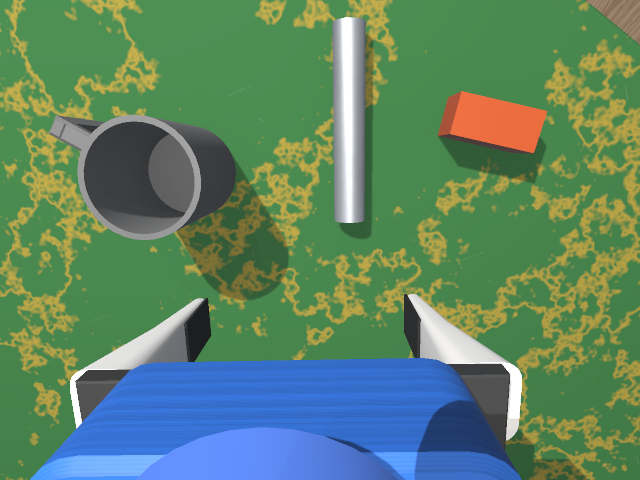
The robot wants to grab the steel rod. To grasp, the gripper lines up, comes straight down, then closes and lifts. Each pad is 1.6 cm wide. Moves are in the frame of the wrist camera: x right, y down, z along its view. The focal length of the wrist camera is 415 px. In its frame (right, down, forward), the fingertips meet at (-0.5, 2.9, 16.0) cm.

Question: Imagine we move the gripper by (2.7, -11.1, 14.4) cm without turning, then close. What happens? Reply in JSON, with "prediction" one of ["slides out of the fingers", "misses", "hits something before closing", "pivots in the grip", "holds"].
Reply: {"prediction": "holds"}
